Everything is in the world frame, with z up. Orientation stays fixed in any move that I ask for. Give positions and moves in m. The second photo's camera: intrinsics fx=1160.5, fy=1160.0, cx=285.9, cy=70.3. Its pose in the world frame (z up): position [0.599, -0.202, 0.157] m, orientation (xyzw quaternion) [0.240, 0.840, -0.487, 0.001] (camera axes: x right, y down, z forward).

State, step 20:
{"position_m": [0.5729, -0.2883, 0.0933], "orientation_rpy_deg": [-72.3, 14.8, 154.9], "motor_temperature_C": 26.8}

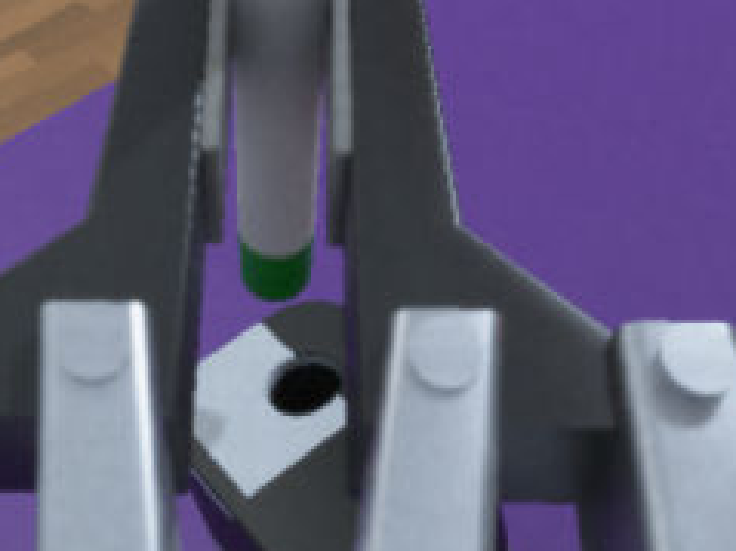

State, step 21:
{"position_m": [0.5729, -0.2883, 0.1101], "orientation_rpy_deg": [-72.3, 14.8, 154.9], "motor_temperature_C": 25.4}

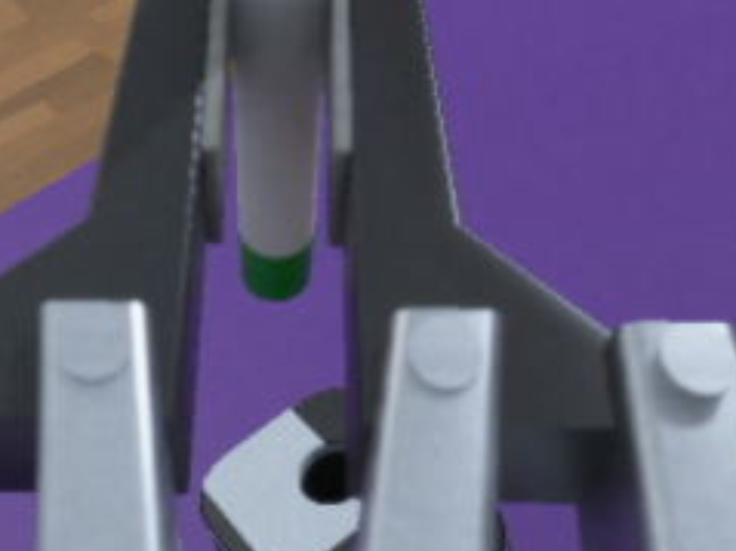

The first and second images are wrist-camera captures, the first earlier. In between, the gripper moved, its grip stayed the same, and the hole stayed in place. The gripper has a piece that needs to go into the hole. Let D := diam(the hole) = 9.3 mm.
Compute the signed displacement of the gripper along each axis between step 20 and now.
[0.0000, 0.0000, 0.0168]
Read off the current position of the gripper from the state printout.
[0.5729, -0.2883, 0.1101]
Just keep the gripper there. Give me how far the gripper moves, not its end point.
[0.0000, 0.0000, 0.0000]
